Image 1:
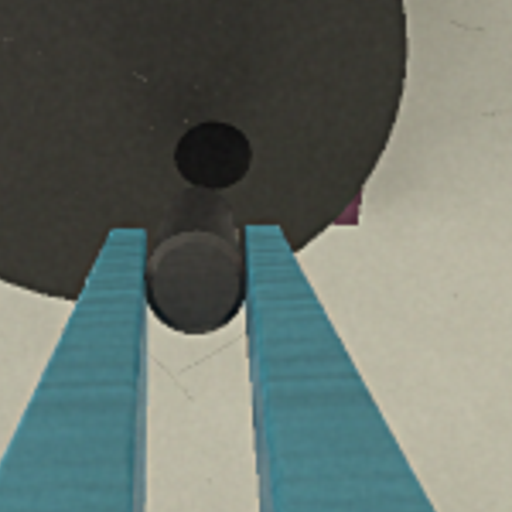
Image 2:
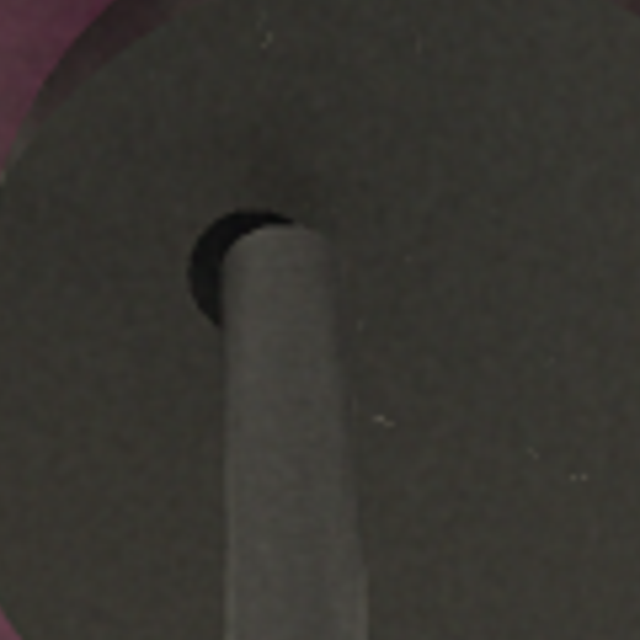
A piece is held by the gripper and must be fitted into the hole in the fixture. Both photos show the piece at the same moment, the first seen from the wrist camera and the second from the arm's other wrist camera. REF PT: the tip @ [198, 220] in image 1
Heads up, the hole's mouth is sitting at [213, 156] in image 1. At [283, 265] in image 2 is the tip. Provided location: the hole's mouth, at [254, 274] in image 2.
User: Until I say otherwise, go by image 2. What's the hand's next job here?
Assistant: Tilt the piece's tail end 25° towards the camera, pivoting on its tip. Shift the piece 2.4 mm left and 4.4 mm away from the camera. Then push it straight in.

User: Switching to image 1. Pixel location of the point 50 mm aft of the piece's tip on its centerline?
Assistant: [196, 263]

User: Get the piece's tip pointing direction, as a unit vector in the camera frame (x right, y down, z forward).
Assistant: [-0.03, -0.05, 1.00]

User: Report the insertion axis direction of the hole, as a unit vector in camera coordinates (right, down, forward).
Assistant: [-0.04, -0.47, 0.88]

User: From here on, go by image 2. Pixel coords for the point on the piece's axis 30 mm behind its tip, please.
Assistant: [294, 549]

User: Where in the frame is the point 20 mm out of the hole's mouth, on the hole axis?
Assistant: [252, 352]

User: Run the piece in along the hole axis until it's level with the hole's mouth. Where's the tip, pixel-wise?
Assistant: [282, 224]

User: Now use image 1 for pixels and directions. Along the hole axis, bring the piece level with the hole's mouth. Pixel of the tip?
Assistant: [196, 182]

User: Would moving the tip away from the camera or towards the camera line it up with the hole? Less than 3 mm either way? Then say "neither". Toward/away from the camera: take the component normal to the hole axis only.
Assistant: towards
